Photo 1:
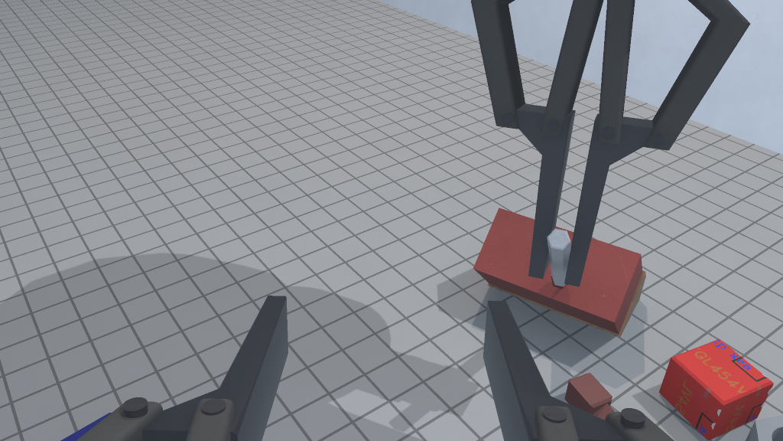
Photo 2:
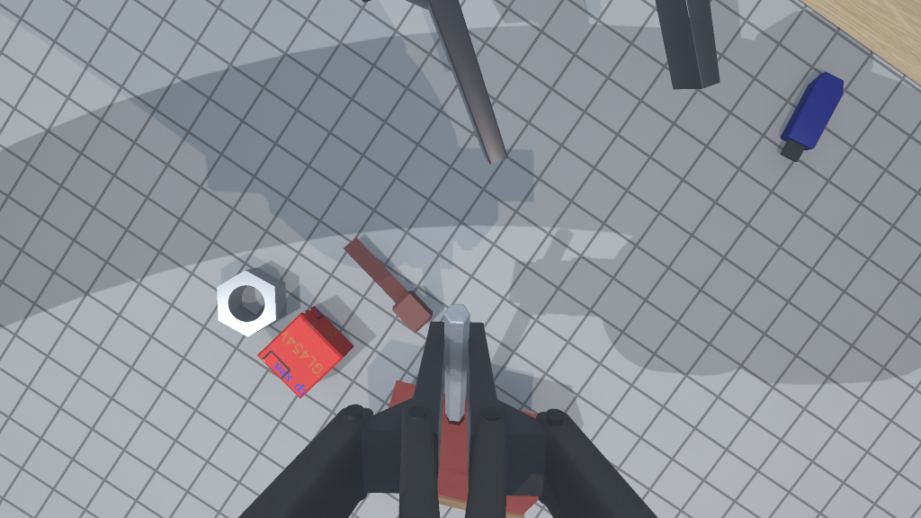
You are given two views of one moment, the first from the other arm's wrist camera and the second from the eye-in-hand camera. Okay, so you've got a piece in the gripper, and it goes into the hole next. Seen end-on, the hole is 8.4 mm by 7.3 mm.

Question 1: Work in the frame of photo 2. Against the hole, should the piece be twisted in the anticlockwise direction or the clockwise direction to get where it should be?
clockwise

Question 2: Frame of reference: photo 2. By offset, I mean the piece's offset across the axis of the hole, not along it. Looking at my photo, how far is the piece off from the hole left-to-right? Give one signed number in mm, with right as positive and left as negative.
-1 mm

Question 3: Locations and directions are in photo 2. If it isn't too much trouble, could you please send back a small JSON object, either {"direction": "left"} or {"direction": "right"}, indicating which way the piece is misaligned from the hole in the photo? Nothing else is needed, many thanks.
{"direction": "left"}

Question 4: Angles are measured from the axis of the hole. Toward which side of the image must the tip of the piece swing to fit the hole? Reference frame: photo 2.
Left

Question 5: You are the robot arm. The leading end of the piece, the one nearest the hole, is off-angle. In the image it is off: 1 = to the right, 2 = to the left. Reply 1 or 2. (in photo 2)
1

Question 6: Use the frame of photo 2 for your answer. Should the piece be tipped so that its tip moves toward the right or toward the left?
Its tip should move toward the left.
